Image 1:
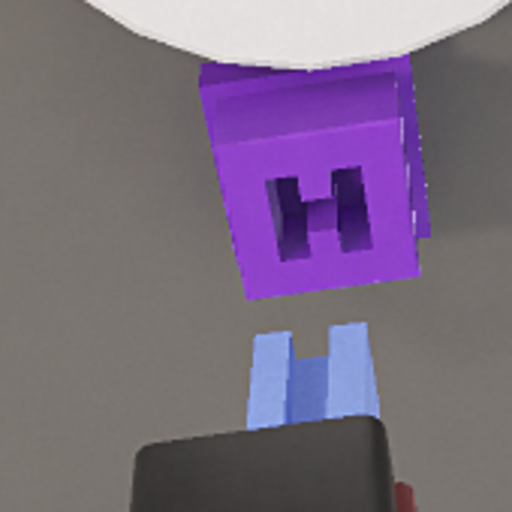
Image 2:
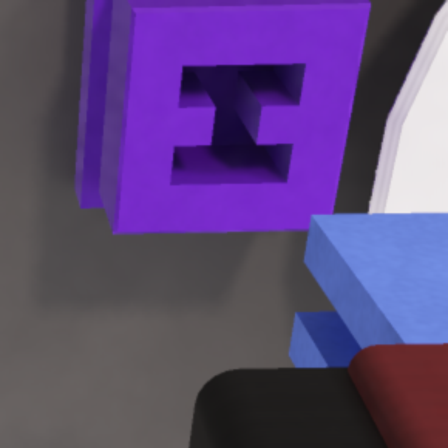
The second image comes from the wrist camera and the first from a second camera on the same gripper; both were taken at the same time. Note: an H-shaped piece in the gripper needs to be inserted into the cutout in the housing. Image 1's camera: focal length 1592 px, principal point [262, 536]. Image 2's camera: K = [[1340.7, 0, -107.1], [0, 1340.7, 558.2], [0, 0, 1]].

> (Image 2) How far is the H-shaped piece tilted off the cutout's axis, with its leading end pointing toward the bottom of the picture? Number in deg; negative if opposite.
2

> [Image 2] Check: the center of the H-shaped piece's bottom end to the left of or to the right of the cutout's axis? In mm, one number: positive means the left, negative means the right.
-3

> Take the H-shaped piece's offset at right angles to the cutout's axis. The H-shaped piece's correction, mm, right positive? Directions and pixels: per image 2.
-3 mm
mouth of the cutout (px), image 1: [319, 215]
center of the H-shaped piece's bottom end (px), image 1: [318, 369]
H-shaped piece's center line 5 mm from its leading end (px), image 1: [317, 397]
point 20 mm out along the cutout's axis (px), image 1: [321, 304]
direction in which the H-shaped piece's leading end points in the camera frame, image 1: [0.05, -0.68, 0.73]
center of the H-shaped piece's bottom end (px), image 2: [371, 281]
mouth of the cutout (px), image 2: [236, 125]
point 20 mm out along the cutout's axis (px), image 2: [281, 200]
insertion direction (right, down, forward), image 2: [0.00, -0.60, 0.80]
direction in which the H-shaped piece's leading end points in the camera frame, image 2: [0.00, -0.57, 0.82]
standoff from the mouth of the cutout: 37 mm
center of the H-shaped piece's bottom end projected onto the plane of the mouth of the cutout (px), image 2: [268, 126]
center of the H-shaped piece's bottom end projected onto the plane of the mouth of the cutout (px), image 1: [316, 192]
